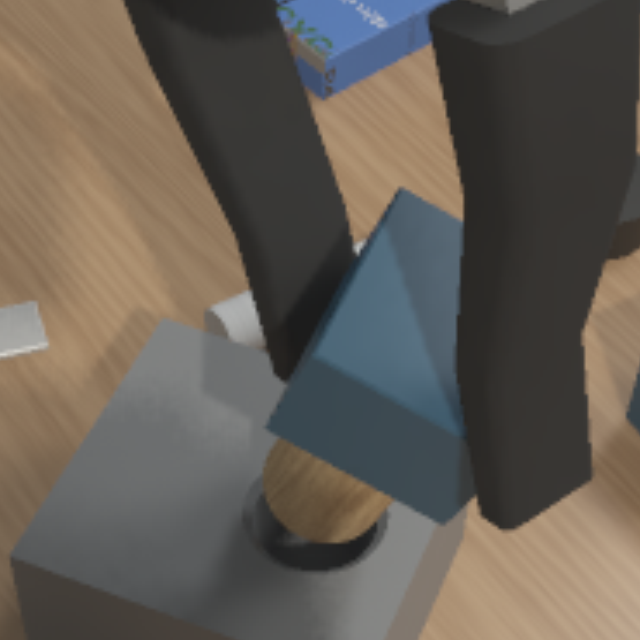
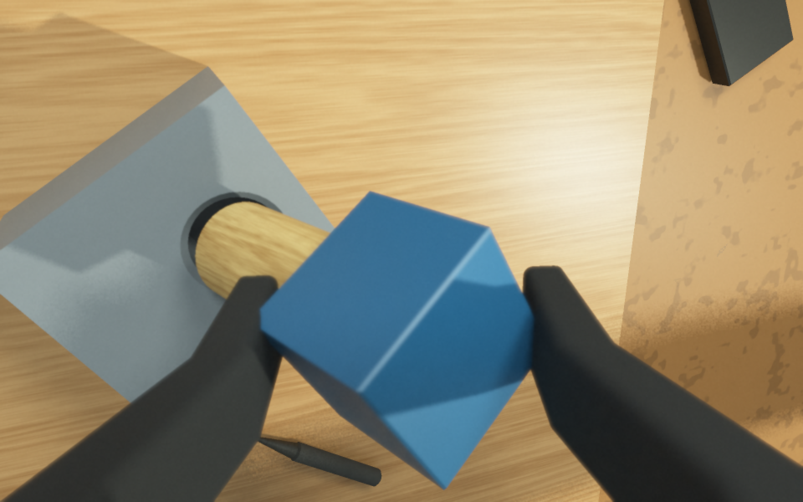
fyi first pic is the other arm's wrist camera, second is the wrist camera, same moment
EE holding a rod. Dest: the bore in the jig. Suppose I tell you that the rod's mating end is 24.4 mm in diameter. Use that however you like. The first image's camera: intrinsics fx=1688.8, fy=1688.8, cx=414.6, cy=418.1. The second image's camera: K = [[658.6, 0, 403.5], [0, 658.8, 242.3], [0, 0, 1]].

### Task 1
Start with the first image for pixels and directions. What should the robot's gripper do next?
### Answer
Tilt the rod's rear end 14 deg left and 16 deg to the far side, pivoting on its leading end. Shift the rod 1 mm left and 1 mm to the near side. Then push it straight in.
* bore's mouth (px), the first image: (315, 513)
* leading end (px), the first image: (324, 482)
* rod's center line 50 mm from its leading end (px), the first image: (402, 386)
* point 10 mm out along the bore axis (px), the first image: (317, 482)
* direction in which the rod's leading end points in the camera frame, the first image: [-0.31, 0.35, 0.88]
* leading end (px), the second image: (241, 249)
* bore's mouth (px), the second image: (237, 244)
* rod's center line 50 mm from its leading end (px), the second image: (368, 314)
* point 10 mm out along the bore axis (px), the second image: (243, 258)
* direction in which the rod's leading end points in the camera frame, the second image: [-0.67, -0.25, 0.70]
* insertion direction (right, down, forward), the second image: [-0.36, -0.35, 0.87]
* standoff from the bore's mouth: 9 mm
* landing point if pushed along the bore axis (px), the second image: (236, 238)
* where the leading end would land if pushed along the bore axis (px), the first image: (323, 508)
